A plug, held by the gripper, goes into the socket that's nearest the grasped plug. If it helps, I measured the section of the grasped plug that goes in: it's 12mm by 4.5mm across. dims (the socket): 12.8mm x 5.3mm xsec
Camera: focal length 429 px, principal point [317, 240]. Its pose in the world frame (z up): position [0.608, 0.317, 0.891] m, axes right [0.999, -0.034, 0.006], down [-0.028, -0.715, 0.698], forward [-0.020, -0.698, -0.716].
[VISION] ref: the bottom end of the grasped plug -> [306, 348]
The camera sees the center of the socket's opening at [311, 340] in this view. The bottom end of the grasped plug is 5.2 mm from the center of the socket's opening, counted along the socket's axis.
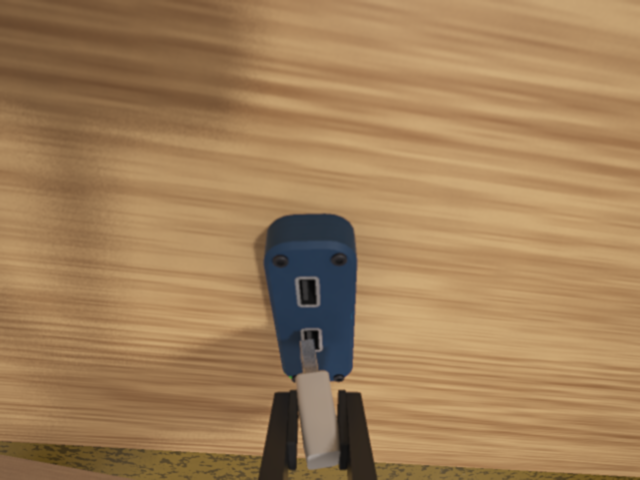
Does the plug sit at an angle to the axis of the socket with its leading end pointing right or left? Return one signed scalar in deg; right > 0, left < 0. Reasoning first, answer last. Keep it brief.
Leading end at [306, 348]
30 mm back along its center line: [320, 440]
If it were straight, that would be at [305, 440]
The difference has a component of 15.3 px right
At about 3.45 px/mm, that's 15.3 / 3.45 = 4.4 mm
Its back end leans asin(4.4 / 30) = 8° that way, so its leading end points left
So: -8
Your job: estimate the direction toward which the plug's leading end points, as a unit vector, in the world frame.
[-0.15, 0.05, -0.99]
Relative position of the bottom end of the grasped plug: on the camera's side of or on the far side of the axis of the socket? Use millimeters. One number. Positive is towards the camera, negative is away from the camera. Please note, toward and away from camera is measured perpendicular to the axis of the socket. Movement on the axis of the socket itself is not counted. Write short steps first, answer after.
Leading end at [306, 348], socket at [311, 340]
Gap along the axis ≈ 5.2 mm
Pushed straight in, it lands at [306, 335]
Its miss has a component of 4.8 px towards the camera
Scale that way ≈ 1.6 px/mm
Offset = 4.8 / 1.6 = 3.0 mm
So: 3.0
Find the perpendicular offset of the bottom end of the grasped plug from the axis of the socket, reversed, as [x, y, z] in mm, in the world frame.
[1.6, -3.1, 0.0]
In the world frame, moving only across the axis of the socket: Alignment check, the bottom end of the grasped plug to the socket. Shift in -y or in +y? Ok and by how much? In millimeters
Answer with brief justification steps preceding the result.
Move right ≈ 1.8 mm, along [1.00, -0.05, 0.00]
Move away from the camera ≈ 3.0 mm, along [-0.05, -1.00, 0.00]
y: 1.8 × -0.05 + 3.0 × -1.0 = -3.1 mm
So: -y, 3.1 mm
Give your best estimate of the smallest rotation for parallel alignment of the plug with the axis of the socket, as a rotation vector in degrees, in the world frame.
[-3, -8, 0]
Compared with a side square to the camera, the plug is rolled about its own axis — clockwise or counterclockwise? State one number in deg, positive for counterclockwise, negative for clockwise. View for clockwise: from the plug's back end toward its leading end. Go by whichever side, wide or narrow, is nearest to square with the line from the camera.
-3
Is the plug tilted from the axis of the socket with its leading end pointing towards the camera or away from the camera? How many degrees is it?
Towards, 3 degrees
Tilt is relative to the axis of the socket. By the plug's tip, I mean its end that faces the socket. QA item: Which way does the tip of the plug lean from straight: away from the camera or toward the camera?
The tip leans 3° toward the camera.
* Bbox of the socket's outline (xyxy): [303, 329, 319, 350]
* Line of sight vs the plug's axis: 61 degrees
